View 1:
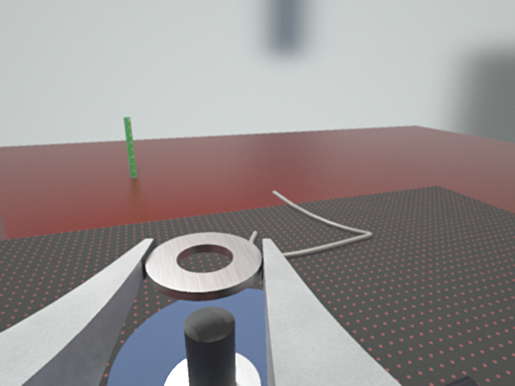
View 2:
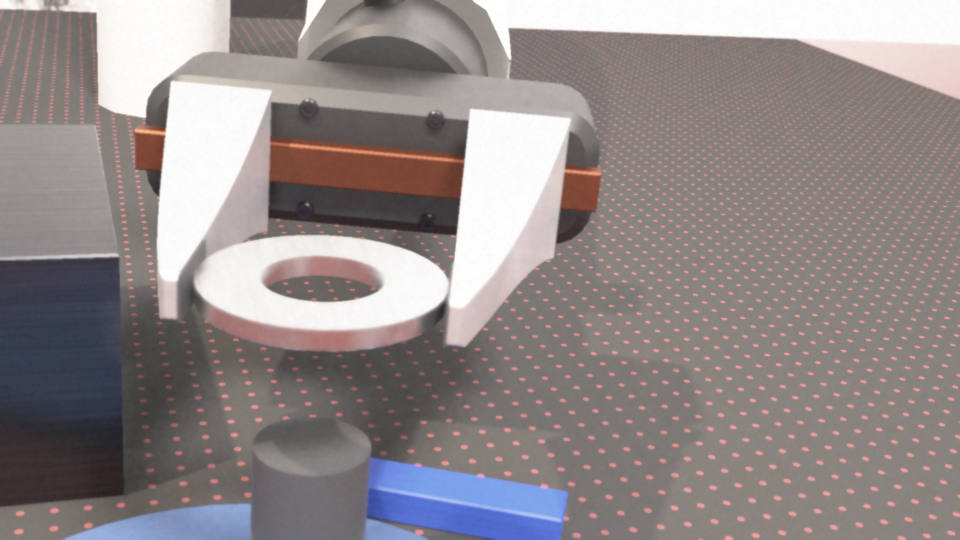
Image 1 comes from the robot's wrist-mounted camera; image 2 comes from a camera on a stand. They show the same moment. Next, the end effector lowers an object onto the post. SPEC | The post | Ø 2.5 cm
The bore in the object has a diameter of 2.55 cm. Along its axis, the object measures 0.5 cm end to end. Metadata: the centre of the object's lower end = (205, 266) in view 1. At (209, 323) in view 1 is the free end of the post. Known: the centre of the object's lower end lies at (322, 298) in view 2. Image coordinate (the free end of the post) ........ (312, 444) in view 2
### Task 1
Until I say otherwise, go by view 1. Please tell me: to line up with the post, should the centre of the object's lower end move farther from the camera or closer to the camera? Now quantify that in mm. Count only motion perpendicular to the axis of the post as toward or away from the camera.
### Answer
2 mm farther
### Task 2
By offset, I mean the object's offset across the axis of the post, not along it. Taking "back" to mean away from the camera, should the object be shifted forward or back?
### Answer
back
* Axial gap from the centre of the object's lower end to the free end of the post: 33 mm
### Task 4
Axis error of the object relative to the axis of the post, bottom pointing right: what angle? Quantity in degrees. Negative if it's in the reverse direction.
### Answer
-1
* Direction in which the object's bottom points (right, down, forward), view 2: [-0.08, 0.93, 0.36]
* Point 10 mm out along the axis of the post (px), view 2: (314, 403)
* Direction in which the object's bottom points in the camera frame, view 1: [-0.02, 0.95, 0.32]
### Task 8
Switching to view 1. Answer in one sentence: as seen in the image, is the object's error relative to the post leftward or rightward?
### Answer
Its error is leftward.
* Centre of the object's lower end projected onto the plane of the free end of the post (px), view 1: (208, 325)
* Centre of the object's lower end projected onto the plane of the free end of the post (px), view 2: (315, 441)
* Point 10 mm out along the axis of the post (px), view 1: (208, 306)
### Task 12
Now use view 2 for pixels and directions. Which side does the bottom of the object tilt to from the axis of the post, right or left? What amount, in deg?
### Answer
1 degree right
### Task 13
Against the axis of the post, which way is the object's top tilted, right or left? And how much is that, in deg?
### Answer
1 degree left
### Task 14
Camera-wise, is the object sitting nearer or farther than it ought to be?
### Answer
farther
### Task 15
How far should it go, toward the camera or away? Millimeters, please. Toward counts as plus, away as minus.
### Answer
+2 mm
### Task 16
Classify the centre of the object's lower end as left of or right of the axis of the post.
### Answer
Right
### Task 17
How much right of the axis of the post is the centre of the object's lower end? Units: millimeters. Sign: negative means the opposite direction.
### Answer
1
